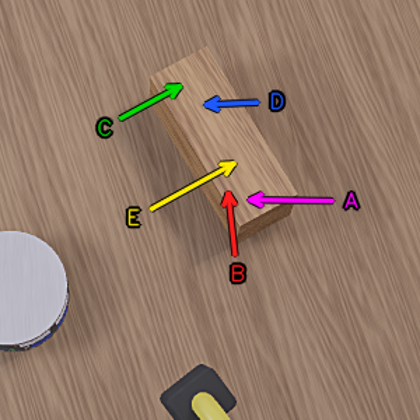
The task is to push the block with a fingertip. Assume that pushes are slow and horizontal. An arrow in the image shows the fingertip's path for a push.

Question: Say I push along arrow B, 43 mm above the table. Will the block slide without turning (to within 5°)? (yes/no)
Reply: no
